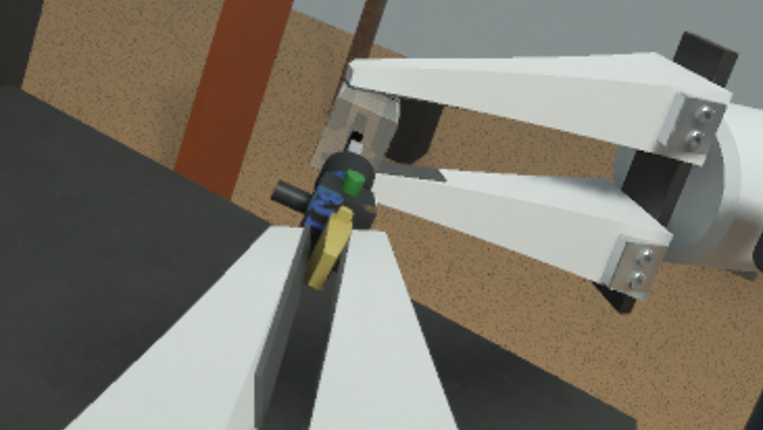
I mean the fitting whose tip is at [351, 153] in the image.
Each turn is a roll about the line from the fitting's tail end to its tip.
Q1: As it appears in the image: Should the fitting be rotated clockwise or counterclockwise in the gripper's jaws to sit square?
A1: Counterclockwise
